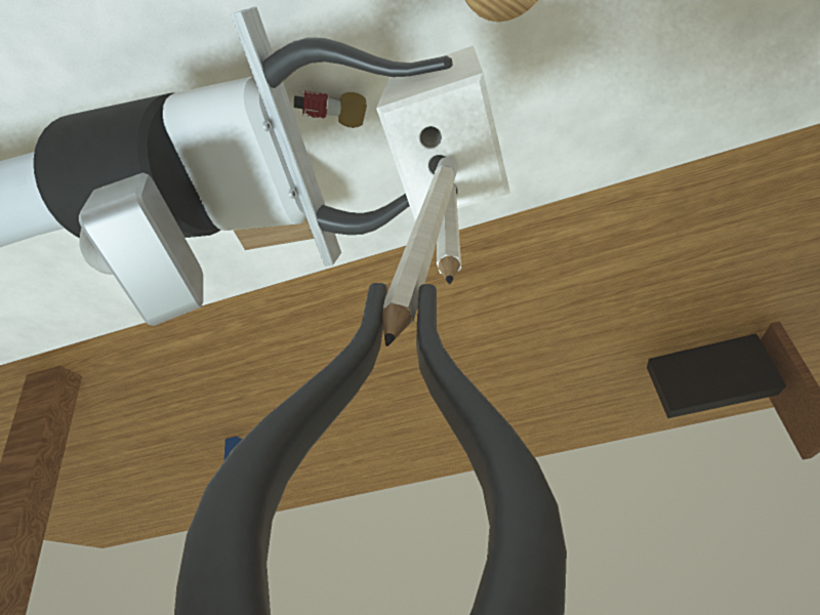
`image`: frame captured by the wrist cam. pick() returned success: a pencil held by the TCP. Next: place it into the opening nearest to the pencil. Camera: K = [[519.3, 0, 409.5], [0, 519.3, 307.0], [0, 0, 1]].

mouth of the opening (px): (439, 165)
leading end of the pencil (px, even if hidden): (448, 165)
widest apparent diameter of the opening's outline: 21 px
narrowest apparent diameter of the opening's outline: 21 px
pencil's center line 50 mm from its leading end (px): (430, 218)
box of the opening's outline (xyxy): [428, 155, 449, 175]
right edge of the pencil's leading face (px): (455, 165)
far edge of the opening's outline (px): (439, 175)
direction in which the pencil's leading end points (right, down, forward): [0.17, -0.55, 0.82]
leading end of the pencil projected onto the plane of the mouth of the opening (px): (448, 165)
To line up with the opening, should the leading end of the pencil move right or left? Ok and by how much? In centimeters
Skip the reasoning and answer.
left, 0.4 cm
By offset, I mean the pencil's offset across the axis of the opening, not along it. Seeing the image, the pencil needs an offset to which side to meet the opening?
The left
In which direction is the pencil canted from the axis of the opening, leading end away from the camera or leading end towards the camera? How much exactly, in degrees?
away, 0.6 degrees
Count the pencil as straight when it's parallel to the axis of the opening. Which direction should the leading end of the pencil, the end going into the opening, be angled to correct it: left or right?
left
